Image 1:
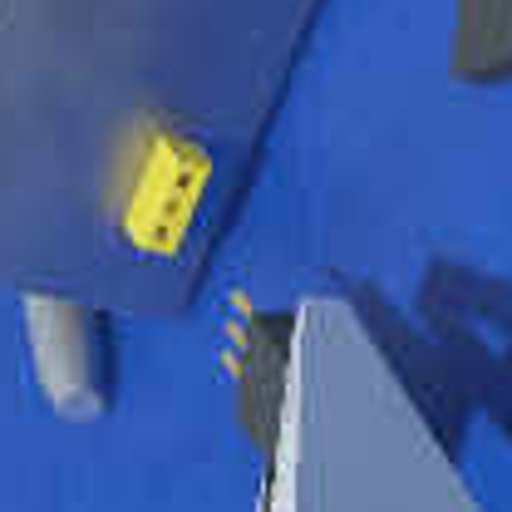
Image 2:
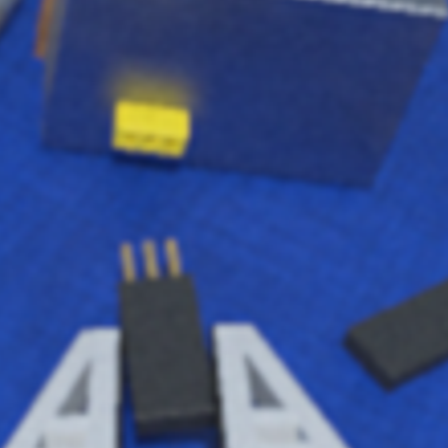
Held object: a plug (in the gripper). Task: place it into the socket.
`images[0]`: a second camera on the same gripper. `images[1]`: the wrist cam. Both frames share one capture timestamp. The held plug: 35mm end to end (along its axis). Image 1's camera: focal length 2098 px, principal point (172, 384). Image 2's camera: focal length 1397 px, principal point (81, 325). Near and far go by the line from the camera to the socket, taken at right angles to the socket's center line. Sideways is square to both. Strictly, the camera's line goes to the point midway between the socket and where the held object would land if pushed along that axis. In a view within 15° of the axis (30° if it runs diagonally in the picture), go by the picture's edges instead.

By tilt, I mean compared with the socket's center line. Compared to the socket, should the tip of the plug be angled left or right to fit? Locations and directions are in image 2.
Right.
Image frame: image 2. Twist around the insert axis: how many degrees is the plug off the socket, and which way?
13°, counterclockwise
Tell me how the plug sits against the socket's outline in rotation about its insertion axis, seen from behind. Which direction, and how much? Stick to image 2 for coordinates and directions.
Counterclockwise, 13 degrees
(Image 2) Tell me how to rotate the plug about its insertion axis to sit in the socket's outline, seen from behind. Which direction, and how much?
Clockwise, 13 degrees
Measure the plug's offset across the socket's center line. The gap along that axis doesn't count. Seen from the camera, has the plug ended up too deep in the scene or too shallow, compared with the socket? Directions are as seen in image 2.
Too shallow
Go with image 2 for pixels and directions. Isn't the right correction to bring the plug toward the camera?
No
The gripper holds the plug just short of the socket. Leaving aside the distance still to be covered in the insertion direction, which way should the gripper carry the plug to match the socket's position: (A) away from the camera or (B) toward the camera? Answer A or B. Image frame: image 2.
A
